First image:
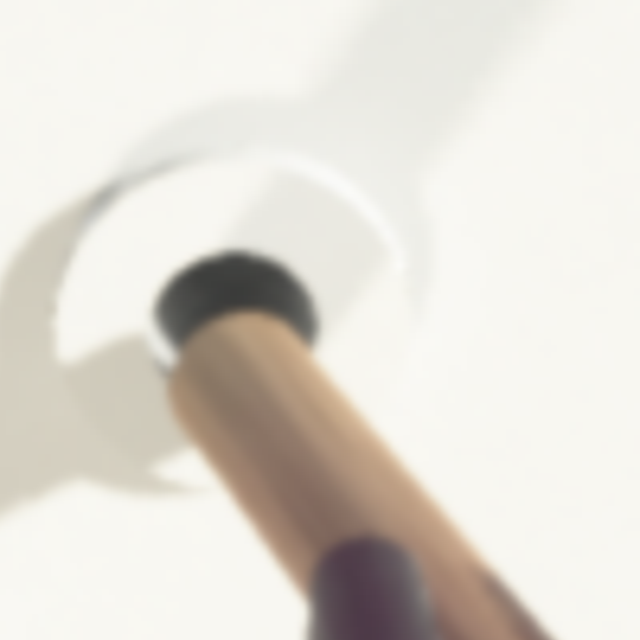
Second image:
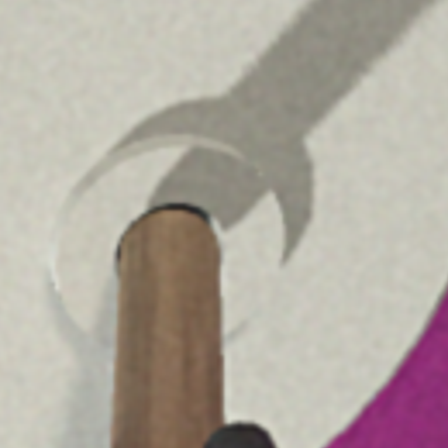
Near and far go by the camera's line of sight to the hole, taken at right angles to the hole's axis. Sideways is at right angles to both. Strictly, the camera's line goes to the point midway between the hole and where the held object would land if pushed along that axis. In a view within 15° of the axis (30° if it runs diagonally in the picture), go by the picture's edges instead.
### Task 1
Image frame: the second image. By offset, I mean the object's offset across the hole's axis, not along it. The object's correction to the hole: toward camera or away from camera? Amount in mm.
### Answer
Away from camera, 1.7 mm.
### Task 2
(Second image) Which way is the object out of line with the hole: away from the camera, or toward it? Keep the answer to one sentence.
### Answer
It is out of line toward the camera.
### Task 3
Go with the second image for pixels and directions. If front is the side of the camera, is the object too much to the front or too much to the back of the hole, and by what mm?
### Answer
Too much to the front, 1.7 mm.
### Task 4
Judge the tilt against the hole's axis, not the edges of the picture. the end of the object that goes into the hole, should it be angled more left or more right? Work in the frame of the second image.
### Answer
left
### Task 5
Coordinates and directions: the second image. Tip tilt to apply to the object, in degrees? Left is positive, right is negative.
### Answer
+15°
